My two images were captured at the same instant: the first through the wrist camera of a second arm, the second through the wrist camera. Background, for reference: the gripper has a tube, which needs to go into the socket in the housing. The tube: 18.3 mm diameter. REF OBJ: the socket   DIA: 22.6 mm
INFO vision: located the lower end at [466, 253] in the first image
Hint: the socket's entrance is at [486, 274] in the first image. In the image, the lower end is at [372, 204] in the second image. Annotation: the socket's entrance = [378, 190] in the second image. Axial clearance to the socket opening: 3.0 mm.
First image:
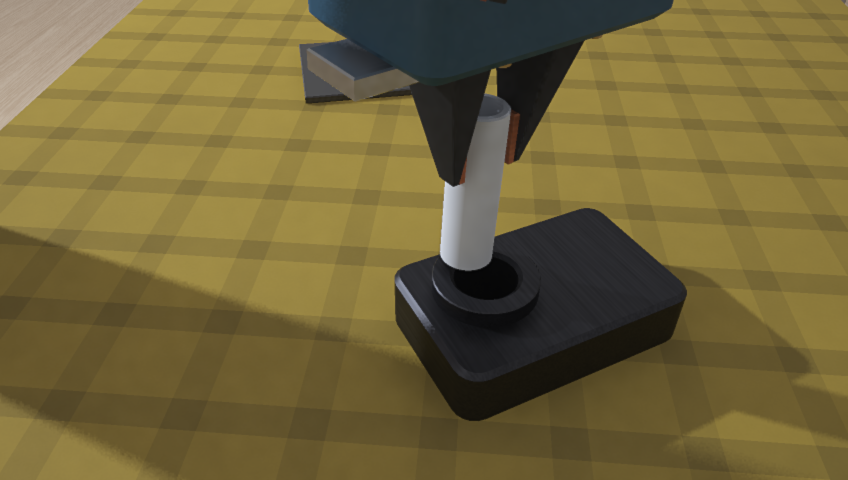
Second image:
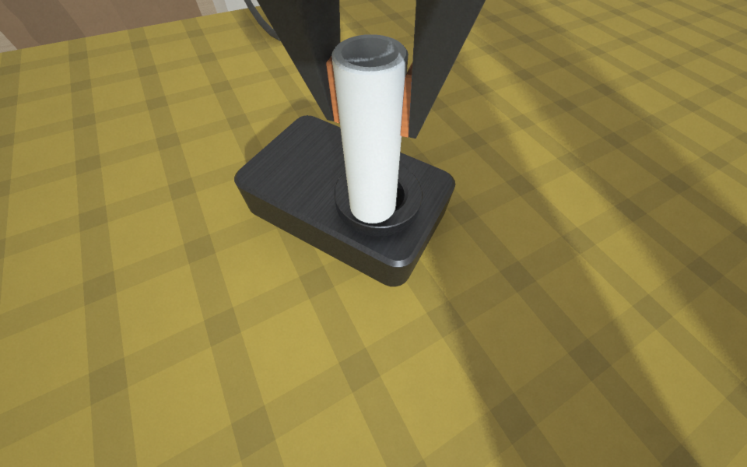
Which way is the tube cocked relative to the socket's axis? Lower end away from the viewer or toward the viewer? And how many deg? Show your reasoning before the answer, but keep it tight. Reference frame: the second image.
If it were straight, the tube would be seen about 38° from end-on
It's seen about 39° from end-on
Its upper end leans 39 - 38 = 1° away from the viewer, so its lower end points toward the viewer
So: 1° toward

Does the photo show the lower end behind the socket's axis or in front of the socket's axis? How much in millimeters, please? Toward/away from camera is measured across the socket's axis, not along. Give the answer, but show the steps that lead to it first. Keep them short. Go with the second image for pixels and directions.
The second image: lower end at [372, 204], socket at [378, 190]
The first image: lower end at [466, 253], socket at [486, 274]
Let g be the gap along the axis, d the offset away from the second image's camera, and s the offset to the right in the second image
s ≈ -2.1 mm
In the second image it looks -5.6 mm out along the axis: 0.65 g + 0.76 d + 0.01 s = -5.6
In the first image it looks 6.6 mm out along the axis: 0.74 g - 0.32 d - 0.59 s = 6.6
Solving: g = 3.0 mm, d = -9.9 mm
So: 9.9 mm in front

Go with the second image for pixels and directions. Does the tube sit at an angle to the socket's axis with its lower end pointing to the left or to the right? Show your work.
Lower end at [372, 204]
50 mm back along its center line: [370, 82]
If it were straight, that would be at [377, 84]
The difference has a component of 7.3 px to the left
At about 3.87 px/mm, that's 7.3 / 3.87 = 1.9 mm
Its upper end leans asin(1.9 / 50) = 2° that way, so its lower end points to the right
So: right

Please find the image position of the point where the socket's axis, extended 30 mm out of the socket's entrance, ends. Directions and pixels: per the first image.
[492, 204]

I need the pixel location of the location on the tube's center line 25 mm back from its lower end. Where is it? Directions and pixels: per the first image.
[471, 194]

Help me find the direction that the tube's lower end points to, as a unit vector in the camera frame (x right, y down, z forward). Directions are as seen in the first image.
[-0.04, 0.79, 0.62]

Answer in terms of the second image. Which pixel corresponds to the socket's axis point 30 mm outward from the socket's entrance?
[382, 132]

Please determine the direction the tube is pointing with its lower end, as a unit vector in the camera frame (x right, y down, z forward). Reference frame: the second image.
[0.00, 0.53, 0.85]

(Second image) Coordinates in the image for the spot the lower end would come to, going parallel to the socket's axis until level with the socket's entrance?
[372, 209]

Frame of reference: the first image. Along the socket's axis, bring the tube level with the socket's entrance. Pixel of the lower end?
[465, 259]

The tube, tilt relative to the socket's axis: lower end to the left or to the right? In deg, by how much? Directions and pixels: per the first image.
2° left

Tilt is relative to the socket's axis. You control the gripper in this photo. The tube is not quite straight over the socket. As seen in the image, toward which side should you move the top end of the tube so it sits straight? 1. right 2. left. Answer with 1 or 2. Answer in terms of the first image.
2

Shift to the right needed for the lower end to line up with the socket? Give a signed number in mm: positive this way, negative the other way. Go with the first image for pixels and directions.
7.5
